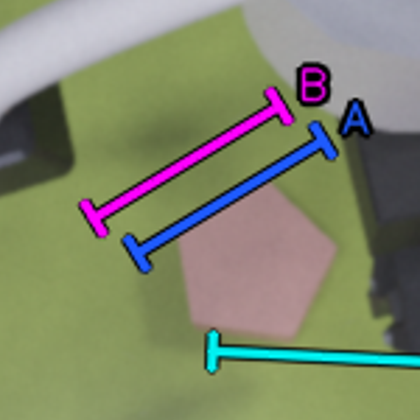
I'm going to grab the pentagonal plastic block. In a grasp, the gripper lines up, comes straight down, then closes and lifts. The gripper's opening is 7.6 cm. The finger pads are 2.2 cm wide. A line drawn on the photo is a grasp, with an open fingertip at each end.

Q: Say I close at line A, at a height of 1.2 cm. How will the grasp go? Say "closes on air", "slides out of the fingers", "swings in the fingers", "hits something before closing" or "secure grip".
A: secure grip
